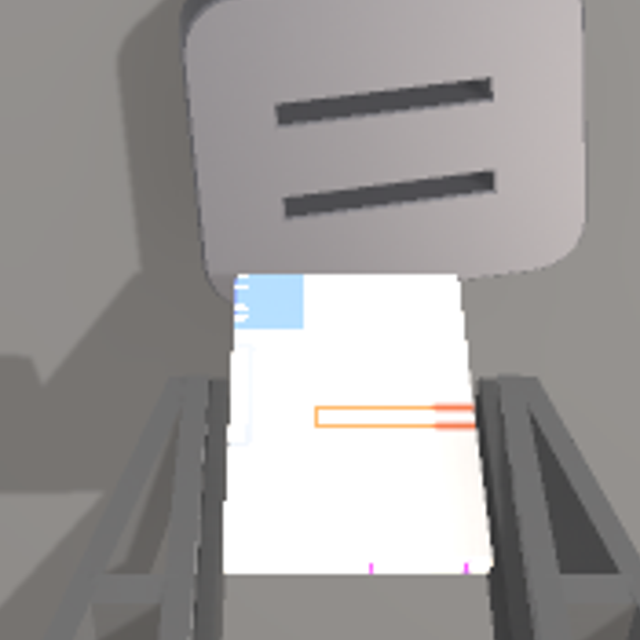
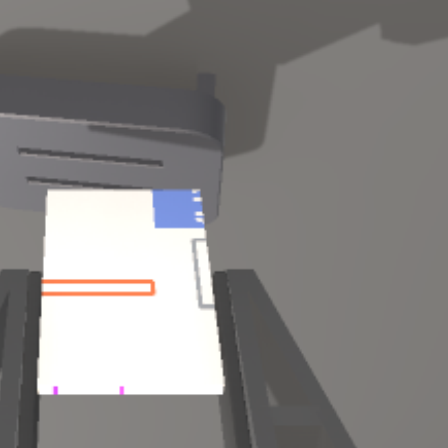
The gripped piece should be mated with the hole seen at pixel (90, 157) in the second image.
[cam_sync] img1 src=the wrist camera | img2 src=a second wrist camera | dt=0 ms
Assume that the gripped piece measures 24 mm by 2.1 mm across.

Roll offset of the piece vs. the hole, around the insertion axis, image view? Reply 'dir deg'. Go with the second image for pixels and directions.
cw 3
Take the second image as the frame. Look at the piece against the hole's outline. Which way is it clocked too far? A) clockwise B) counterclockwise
A
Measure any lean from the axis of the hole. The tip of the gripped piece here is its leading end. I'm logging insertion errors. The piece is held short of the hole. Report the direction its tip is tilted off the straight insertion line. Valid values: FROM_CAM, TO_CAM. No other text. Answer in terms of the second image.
FROM_CAM
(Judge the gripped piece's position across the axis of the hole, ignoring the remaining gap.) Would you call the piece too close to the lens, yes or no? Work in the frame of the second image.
Yes
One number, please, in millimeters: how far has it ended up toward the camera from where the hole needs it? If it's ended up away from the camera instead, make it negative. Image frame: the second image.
+6 mm
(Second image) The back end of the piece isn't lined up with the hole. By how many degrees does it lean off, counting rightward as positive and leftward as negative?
+6°
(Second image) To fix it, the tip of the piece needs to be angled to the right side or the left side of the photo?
It needs to be angled to the right side.
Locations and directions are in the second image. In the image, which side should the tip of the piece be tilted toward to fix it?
Right
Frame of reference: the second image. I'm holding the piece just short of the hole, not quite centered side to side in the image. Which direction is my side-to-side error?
Rightward.
